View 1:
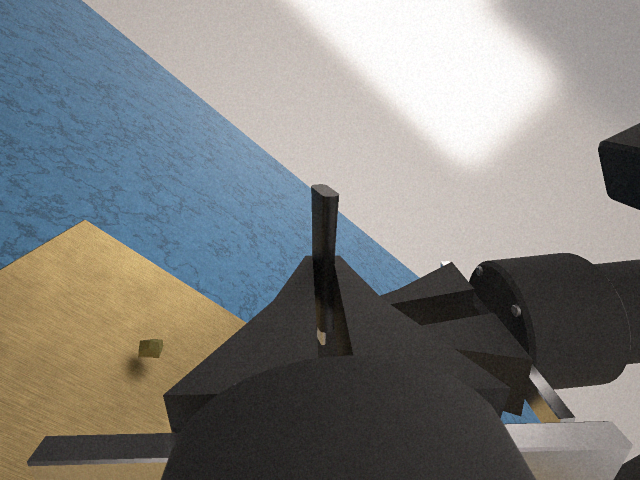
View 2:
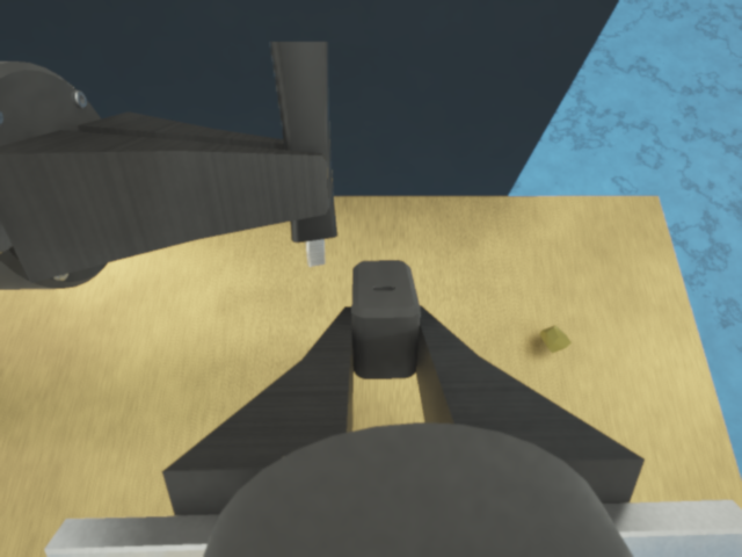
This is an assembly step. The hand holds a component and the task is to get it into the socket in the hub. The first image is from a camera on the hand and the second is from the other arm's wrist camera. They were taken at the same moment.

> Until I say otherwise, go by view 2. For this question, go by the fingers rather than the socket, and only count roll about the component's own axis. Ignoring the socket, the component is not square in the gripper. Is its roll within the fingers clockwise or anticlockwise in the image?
Anticlockwise
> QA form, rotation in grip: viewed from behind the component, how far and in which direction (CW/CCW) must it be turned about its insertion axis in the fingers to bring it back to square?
18° CW
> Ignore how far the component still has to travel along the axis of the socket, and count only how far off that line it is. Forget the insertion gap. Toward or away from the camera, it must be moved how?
Toward the camera
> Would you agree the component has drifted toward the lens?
No
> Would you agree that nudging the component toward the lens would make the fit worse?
No
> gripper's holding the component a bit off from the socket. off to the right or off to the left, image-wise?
to the left
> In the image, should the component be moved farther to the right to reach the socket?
Yes
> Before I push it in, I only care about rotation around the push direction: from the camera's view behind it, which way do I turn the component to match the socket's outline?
Clockwise
